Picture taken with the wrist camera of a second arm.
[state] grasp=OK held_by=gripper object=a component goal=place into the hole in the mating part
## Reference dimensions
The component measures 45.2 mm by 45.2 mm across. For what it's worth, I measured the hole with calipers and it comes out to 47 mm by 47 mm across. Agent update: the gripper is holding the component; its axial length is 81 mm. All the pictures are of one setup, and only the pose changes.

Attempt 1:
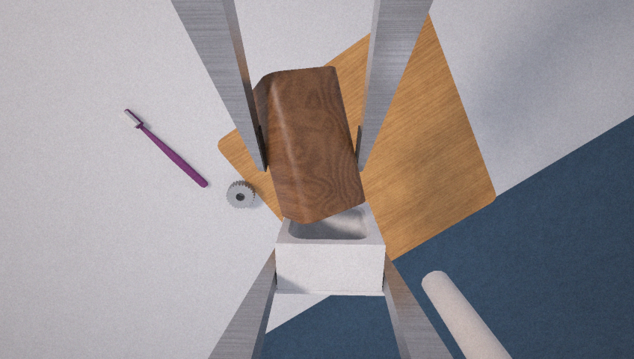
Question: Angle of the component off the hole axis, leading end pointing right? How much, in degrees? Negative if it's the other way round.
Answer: 14
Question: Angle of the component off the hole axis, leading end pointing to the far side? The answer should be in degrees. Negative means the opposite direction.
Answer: -9
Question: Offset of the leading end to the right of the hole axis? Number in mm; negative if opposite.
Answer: -4.7
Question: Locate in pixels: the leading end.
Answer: (322, 208)
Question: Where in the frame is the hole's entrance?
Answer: (329, 219)
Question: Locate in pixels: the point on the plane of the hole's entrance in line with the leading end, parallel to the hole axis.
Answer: (322, 221)
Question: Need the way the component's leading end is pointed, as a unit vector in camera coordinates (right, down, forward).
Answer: [0.24, 0.96, 0.13]

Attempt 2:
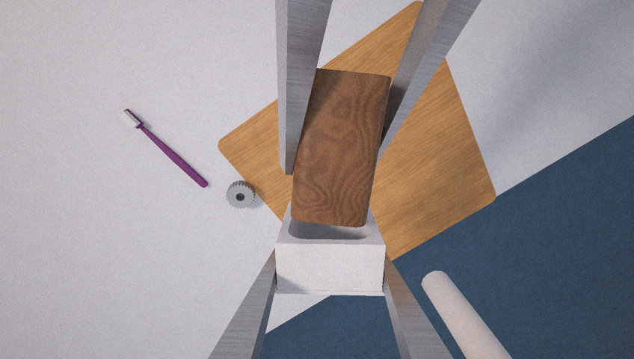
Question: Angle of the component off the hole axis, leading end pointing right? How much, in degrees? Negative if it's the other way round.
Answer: -6
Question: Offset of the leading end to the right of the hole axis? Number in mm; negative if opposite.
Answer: -1.0
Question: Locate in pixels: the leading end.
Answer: (327, 208)
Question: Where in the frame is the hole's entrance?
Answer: (329, 219)
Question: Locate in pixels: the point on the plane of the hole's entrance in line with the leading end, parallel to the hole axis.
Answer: (327, 221)
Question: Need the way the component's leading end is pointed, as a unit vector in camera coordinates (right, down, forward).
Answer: [-0.10, 0.95, 0.30]

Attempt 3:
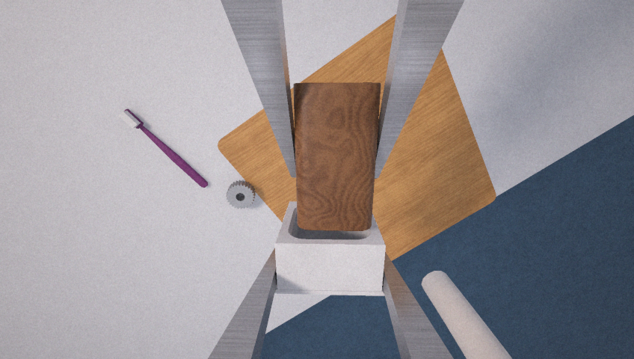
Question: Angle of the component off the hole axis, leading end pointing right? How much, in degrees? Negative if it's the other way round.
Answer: 0
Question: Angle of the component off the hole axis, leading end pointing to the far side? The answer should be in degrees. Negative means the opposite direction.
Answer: 0
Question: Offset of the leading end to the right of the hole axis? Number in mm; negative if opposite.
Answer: 2.9
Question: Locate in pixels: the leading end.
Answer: (333, 214)
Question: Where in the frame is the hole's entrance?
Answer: (329, 219)
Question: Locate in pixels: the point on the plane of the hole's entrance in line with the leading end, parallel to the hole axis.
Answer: (333, 219)
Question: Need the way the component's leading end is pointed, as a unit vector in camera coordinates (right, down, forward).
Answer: [0.00, 0.95, 0.31]

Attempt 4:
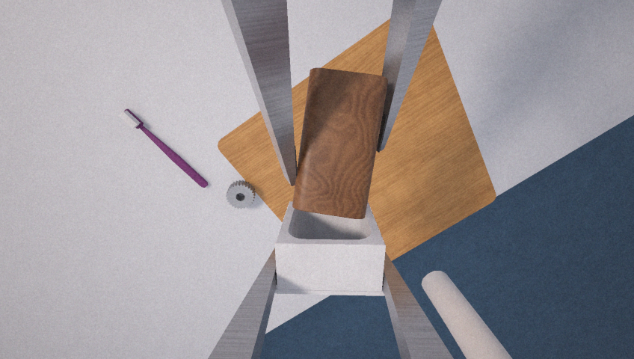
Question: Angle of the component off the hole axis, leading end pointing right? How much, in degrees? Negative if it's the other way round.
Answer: -8
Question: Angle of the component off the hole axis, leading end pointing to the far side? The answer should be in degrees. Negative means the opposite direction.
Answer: -10
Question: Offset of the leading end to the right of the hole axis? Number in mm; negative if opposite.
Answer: -0.3
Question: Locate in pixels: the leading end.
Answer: (328, 206)
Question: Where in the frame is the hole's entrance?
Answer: (329, 219)
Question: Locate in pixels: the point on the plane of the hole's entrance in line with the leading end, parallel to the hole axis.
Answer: (328, 217)
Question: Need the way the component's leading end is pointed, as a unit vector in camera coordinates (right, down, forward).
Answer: [-0.14, 0.98, 0.13]

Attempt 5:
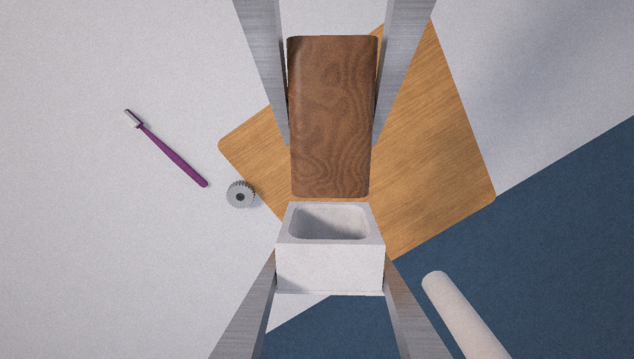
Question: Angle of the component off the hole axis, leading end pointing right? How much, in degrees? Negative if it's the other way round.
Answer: 0
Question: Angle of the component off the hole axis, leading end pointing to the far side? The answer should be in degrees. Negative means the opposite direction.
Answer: 0
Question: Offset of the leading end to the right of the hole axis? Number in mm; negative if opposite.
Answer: 0.0
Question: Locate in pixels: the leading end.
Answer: (329, 185)
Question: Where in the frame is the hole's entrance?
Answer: (329, 219)
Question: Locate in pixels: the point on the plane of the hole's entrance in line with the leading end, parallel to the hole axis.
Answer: (329, 219)
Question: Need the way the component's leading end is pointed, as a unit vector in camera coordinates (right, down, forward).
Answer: [0.00, 0.95, 0.31]

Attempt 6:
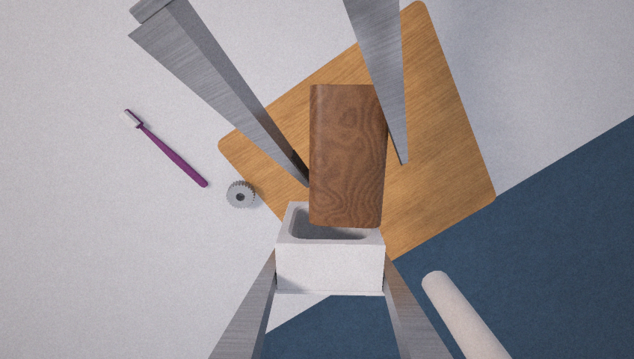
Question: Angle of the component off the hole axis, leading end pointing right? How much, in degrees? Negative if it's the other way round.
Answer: -1
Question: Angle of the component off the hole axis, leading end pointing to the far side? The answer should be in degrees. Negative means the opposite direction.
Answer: -3
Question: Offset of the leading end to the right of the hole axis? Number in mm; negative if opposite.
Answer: 10.0
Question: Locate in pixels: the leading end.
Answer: (344, 213)
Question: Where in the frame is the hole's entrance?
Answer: (329, 219)
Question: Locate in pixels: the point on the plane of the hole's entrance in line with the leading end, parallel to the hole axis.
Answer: (344, 216)
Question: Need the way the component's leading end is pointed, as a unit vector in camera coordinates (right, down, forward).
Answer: [-0.01, 0.97, 0.25]

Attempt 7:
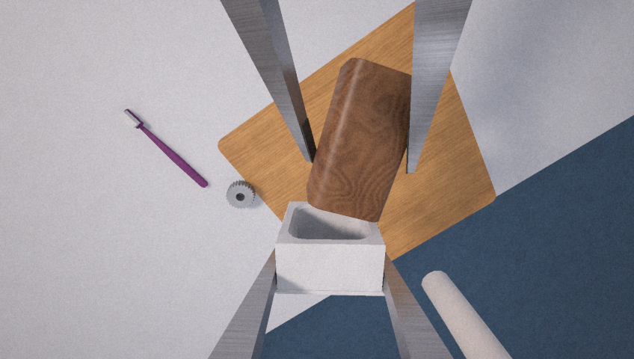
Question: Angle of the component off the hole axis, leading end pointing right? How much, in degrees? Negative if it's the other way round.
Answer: -16
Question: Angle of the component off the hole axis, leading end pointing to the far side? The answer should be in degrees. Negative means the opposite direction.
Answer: -4
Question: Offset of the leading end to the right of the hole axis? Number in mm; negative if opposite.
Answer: 6.8
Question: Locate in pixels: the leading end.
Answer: (339, 202)
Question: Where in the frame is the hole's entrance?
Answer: (329, 219)
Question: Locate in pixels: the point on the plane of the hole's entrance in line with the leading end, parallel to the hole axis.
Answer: (339, 219)
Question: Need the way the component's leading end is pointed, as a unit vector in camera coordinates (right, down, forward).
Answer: [-0.28, 0.93, 0.24]

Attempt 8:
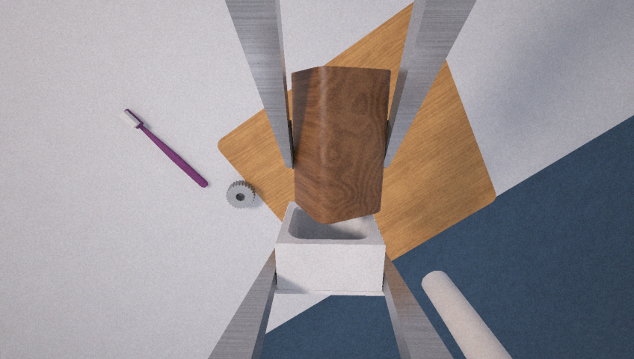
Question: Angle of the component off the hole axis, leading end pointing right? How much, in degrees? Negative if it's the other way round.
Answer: 0
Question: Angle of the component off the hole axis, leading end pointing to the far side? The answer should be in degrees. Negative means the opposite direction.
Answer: -1
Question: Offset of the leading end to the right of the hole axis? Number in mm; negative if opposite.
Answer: 4.4
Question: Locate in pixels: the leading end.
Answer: (336, 205)
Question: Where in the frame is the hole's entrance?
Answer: (329, 219)
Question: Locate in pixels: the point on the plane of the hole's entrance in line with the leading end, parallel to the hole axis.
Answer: (335, 219)
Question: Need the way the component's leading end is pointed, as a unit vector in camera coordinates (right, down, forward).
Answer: [0.00, 0.96, 0.30]
